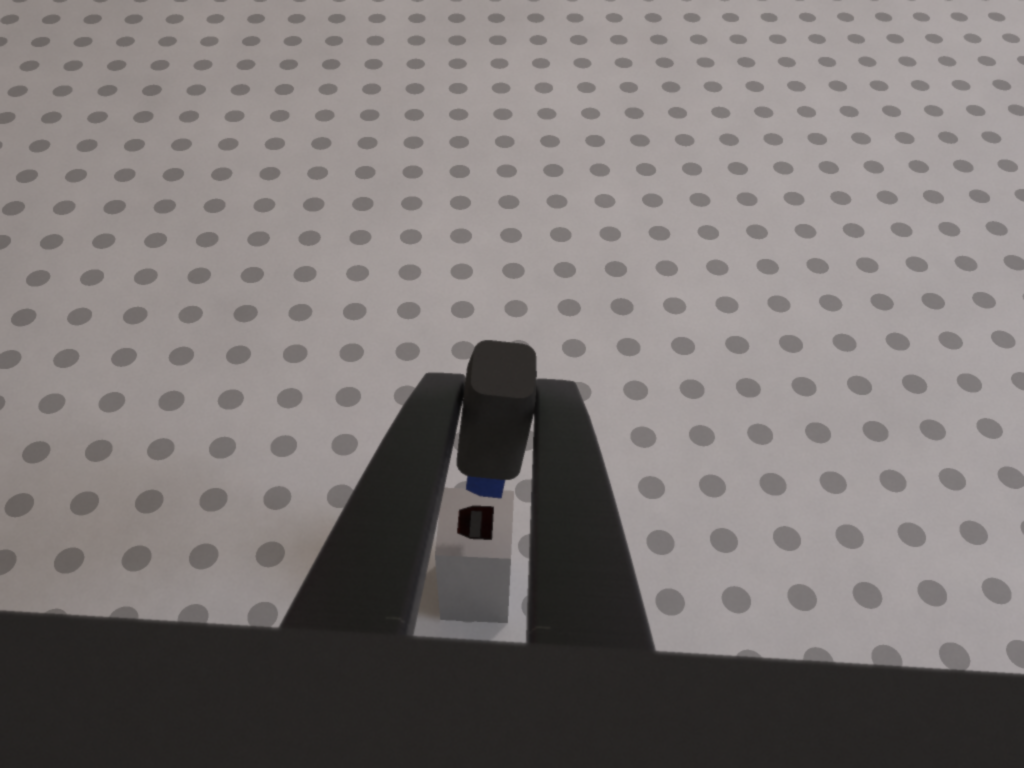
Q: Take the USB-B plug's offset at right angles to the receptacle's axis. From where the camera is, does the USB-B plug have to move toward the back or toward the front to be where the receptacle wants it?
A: back
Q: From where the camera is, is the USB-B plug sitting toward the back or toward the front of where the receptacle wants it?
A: front
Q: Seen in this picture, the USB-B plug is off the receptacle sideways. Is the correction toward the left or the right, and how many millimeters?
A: Toward the left, 2.0 mm
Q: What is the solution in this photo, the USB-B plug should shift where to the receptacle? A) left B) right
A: A
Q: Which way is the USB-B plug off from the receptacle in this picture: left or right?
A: right
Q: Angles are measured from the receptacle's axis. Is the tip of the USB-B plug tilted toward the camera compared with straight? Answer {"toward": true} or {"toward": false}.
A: {"toward": false}
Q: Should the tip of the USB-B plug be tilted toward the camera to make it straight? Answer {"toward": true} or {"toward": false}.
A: {"toward": true}
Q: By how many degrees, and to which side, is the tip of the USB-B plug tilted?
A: 5° to the left
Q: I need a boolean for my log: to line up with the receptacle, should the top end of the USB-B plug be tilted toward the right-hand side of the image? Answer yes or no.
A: no
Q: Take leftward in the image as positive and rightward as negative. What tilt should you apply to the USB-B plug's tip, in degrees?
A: -5°
